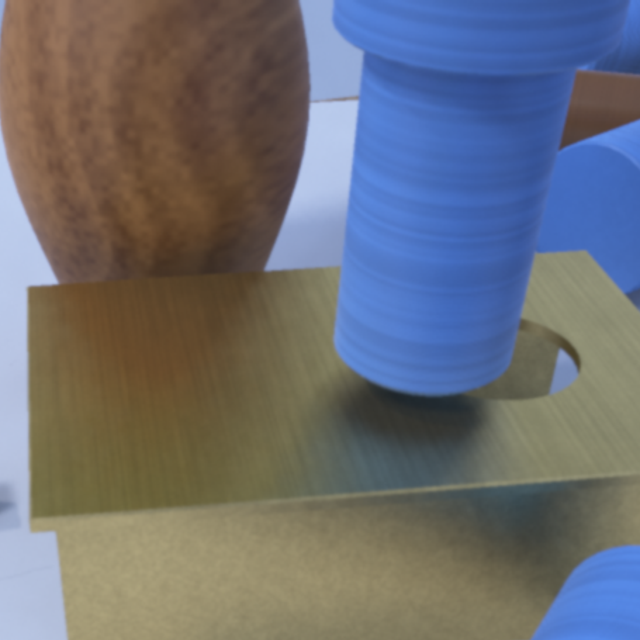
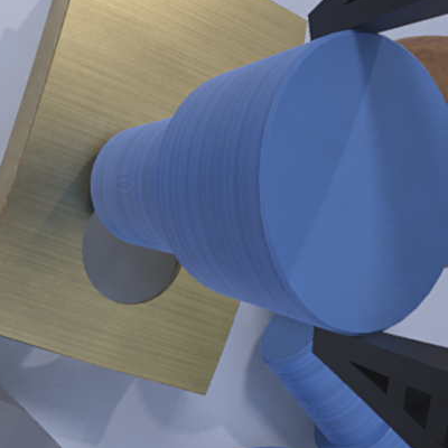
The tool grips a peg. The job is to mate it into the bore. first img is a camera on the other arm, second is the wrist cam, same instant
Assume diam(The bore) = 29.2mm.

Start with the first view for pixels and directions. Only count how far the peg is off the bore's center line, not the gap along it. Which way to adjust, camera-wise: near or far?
Far.
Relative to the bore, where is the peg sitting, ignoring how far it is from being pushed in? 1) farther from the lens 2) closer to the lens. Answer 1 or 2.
2
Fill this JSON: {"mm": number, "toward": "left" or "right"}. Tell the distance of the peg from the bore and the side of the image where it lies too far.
{"mm": 11.7, "toward": "left"}
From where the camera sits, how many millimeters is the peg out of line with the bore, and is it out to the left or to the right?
11.7 mm, to the left
